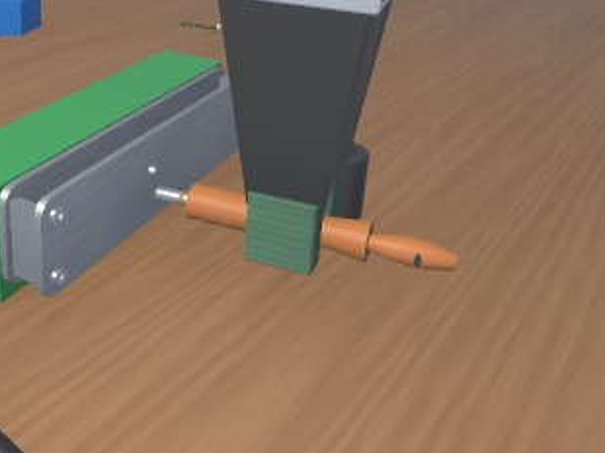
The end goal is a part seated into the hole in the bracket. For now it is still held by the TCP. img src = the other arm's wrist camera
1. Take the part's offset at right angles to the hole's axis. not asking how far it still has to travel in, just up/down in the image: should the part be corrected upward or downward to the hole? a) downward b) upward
b

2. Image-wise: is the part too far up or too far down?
Too far down

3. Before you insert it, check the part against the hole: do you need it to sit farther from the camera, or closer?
Closer

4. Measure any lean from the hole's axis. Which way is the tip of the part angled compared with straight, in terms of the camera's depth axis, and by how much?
Toward the camera, 5°

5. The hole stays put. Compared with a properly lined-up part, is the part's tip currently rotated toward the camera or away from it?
The tip is rotated 5° toward the camera.

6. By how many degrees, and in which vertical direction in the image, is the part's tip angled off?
4° down

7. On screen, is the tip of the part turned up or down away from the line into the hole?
down
